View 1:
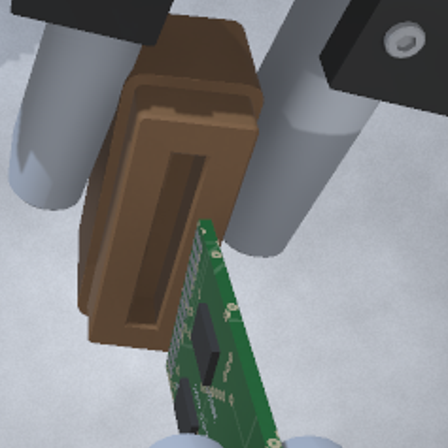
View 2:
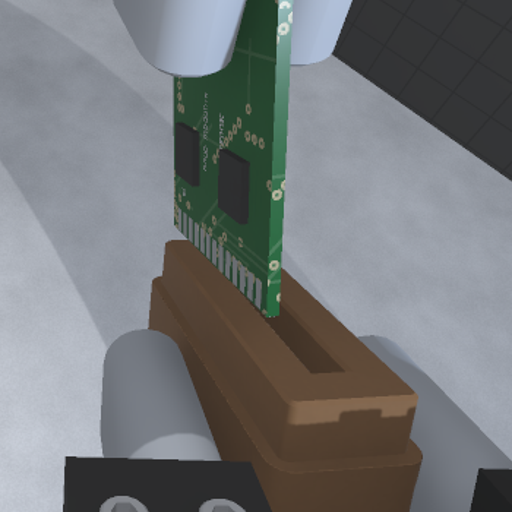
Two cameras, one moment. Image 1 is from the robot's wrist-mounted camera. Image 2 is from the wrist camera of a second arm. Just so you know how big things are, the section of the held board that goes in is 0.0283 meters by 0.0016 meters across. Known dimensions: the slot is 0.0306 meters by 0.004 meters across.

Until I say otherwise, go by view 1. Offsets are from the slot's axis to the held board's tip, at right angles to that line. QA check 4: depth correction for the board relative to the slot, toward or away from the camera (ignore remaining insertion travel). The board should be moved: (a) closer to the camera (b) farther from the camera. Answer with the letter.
a
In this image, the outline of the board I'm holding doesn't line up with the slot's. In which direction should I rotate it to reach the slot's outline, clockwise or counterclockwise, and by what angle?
Clockwise, 3.5°.
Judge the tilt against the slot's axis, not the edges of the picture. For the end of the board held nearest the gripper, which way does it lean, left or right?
right
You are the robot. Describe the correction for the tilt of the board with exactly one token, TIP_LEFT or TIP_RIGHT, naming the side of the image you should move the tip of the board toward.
TIP_RIGHT
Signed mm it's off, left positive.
-2.2 mm
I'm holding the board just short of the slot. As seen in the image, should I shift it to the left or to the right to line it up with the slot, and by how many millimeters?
To the left, 2.2 mm
